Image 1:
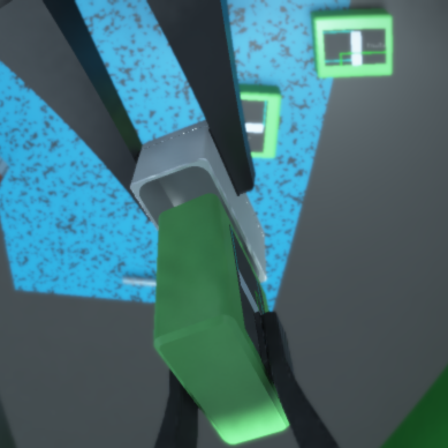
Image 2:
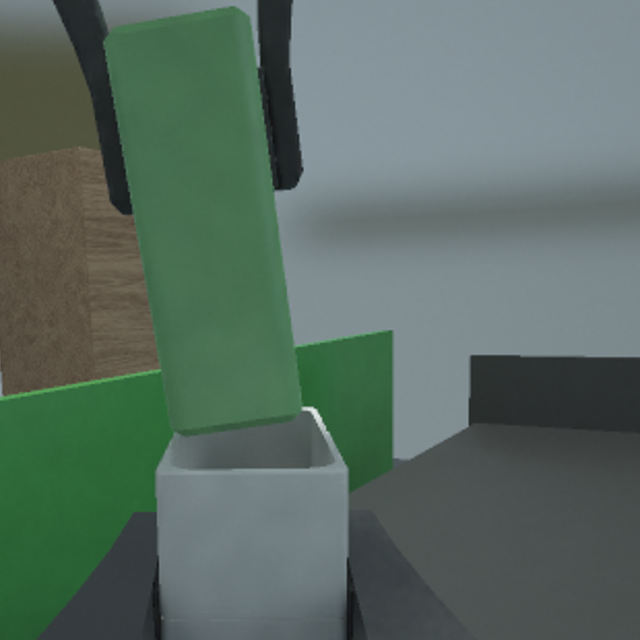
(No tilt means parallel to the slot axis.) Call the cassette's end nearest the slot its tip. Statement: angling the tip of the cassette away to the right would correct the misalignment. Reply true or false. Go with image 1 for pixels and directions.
true
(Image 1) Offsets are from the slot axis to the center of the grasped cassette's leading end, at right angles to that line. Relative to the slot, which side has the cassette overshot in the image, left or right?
Right
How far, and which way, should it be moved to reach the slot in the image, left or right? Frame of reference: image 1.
4.6 mm left
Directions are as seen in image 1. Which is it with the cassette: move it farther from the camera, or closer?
Move it closer to the camera, 4.7 mm.
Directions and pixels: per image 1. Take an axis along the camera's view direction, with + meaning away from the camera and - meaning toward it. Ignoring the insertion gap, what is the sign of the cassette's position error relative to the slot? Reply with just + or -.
+
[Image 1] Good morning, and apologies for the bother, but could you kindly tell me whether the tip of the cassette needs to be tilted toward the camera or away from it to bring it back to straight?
Toward
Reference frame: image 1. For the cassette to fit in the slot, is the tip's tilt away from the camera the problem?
Yes
